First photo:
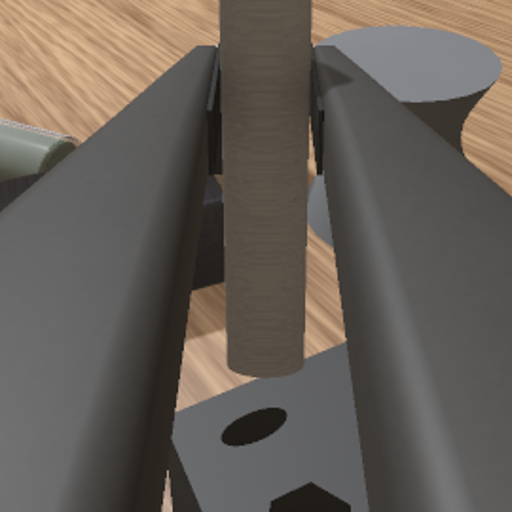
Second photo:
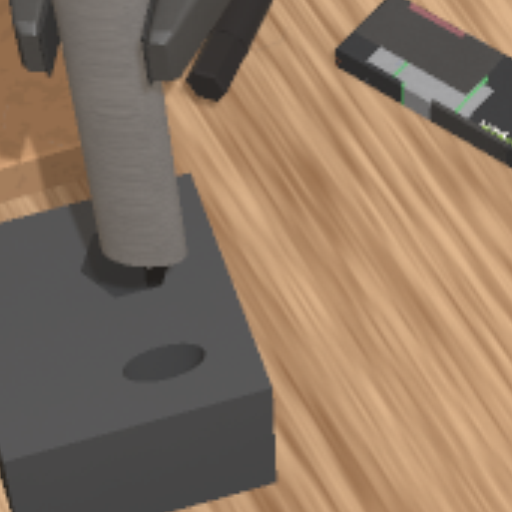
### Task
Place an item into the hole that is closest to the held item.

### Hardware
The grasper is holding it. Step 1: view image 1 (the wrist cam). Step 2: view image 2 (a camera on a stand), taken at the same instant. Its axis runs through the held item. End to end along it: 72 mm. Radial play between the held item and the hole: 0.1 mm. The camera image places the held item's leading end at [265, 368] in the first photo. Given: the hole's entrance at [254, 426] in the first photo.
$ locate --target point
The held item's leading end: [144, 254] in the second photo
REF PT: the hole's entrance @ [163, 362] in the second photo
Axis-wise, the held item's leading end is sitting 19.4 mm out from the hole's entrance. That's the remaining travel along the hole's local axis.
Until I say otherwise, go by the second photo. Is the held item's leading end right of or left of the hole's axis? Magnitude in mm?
left, 1.0 mm
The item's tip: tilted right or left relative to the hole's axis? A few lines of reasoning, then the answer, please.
Tip at [144, 254]
50 mm back along its center line: [105, 24]
If it were straight, that would be at [118, 20]
The difference has a component of 13.7 px left
At about 7.73 px/mm, that's 13.7 / 7.73 = 1.8 mm
Its top leans asin(1.8 / 50) = 2° that way, so its tip points right
Answer: right
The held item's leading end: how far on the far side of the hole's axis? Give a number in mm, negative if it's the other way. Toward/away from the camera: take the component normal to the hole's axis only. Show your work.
The second photo: tip at [144, 254], hole at [163, 362]
The first photo: tip at [265, 368], hole at [254, 426]
Let g be the gap along the axis, d the offset away from the second photo's camera, and s the offset to the right in the second photo
s ≈ -1.0 mm
In the second photo it looks 16.1 mm out along the axis: 0.57 g + 0.82 d = 16.1
In the first photo it looks 8.3 mm out along the axis: 0.66 g - 0.74 d - 0.15 s = 8.3
Solving: g = 19.3 mm, d = 6.2 mm
Answer: +6.2
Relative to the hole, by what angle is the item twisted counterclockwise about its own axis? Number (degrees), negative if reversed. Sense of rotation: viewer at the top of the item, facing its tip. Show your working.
Across its tip, its midline runs from [109, 251] to [180, 257]
Matched to the hole, that would run from [109, 264] to [179, 244]
So it's rolled about 26° clockwise
Answer: -26
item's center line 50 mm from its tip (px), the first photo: [265, 93]
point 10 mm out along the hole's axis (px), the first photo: [252, 384]
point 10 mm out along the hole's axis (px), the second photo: [159, 324]
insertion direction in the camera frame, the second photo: [0.04, 0.52, 0.85]
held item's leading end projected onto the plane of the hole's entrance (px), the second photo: [153, 330]
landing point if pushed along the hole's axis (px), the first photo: [269, 454]
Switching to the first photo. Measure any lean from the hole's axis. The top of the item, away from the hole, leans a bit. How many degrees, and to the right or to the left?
2° to the right
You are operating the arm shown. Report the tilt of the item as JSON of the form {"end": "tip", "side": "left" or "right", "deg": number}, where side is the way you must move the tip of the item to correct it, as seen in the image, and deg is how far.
{"end": "tip", "side": "right", "deg": 2}
